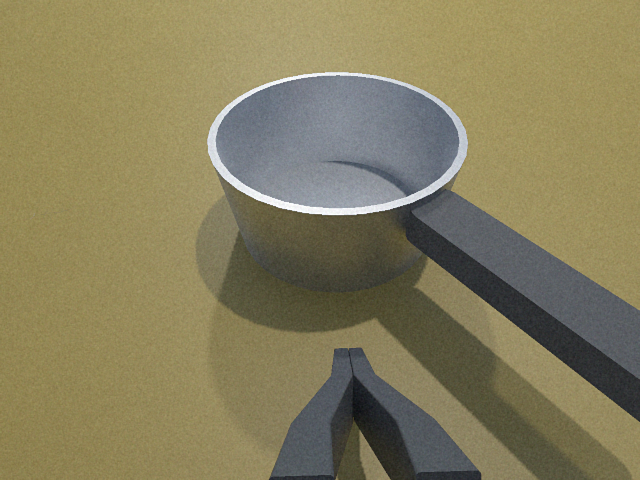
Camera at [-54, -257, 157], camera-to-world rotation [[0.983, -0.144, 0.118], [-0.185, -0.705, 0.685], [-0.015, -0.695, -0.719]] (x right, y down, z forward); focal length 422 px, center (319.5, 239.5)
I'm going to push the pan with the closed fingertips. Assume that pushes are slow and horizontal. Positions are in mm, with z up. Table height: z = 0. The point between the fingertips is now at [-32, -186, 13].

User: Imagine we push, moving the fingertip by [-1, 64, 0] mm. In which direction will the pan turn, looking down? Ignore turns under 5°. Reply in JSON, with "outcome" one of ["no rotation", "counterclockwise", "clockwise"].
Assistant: {"outcome": "clockwise"}
